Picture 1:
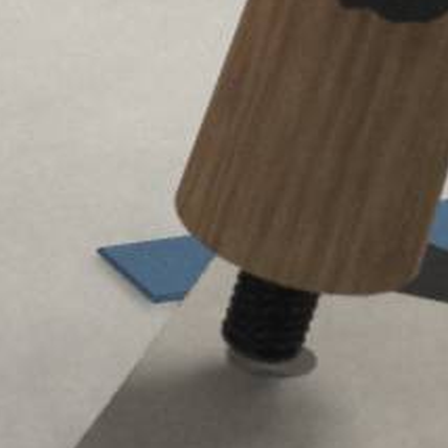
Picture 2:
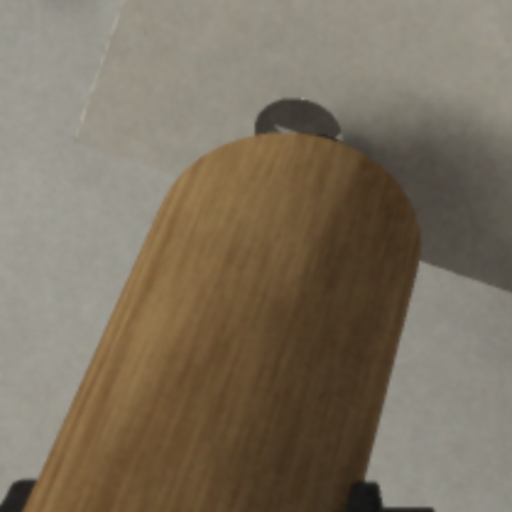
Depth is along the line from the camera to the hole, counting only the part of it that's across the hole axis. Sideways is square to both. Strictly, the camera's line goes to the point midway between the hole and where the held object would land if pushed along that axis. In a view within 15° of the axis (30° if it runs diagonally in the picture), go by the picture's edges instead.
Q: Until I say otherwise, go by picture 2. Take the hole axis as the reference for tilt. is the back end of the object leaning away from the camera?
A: no
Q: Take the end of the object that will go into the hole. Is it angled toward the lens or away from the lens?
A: Away from the lens
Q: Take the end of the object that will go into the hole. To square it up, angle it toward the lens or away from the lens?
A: Toward the lens
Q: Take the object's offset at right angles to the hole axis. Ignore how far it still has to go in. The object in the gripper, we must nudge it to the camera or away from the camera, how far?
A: To the camera, 1.0 mm.
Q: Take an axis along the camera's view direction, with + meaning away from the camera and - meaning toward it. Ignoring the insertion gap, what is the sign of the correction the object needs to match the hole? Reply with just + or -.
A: -
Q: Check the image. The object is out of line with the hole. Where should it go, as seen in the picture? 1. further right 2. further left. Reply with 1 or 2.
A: 2
